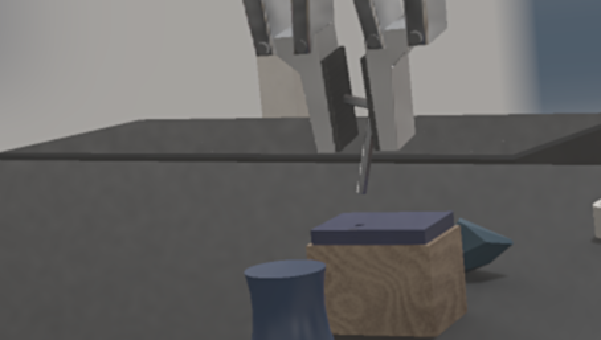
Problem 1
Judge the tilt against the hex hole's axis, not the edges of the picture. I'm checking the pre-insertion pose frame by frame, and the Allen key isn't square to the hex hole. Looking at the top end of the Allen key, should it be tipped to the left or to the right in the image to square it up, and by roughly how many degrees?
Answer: To the left, about 13°

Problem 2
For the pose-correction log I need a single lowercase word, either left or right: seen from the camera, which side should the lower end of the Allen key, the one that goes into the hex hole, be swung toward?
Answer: right

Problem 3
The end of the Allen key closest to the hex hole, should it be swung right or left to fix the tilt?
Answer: It should be swung right.

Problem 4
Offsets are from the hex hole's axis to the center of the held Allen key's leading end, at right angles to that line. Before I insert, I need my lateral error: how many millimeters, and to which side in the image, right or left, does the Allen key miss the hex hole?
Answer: 2 mm, right

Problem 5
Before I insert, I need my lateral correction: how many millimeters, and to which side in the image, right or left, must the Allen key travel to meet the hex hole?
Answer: 2 mm, left
